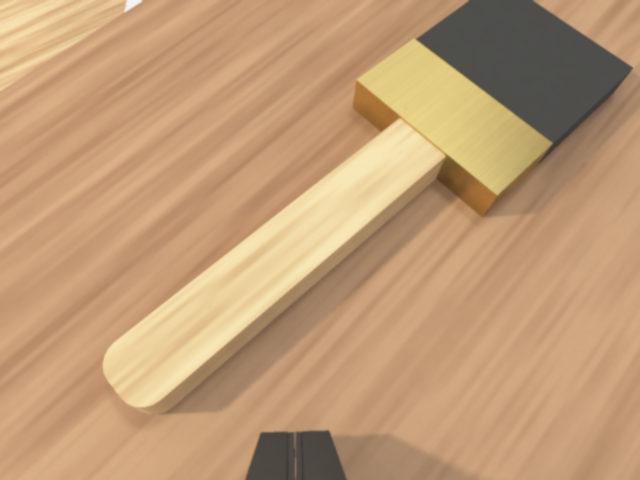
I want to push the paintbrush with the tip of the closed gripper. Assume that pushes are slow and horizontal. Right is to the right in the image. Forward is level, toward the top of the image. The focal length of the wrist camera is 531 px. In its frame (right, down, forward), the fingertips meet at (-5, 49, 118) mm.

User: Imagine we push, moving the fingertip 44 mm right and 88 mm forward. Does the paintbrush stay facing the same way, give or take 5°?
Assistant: Yes
